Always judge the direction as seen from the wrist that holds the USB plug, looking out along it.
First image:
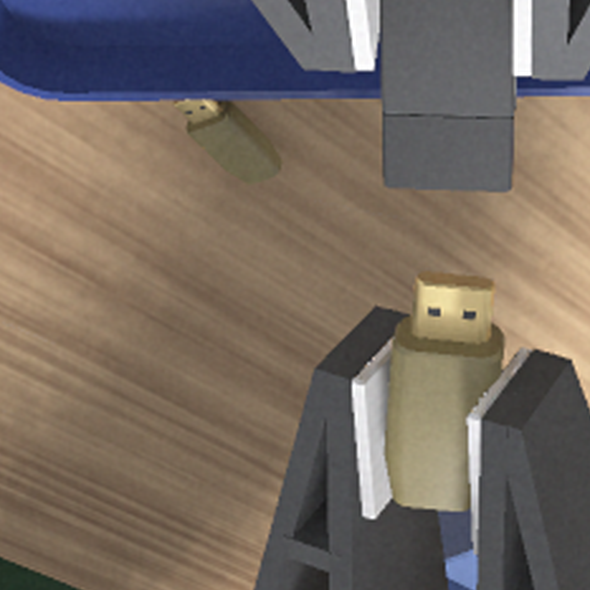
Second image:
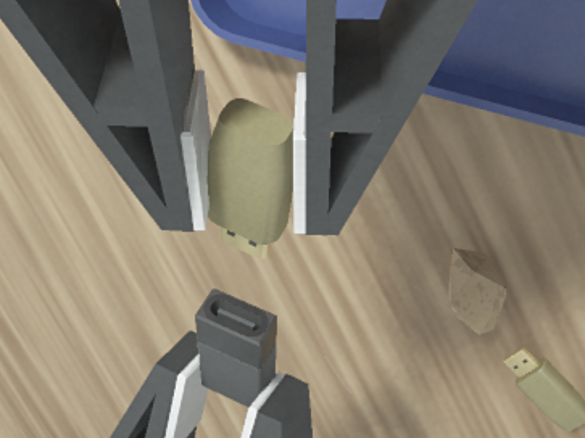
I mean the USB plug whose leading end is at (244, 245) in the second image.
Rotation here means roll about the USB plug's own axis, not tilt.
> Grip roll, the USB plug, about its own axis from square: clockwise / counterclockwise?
Clockwise

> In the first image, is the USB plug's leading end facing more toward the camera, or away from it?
Toward

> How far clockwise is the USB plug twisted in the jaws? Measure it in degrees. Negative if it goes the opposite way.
23
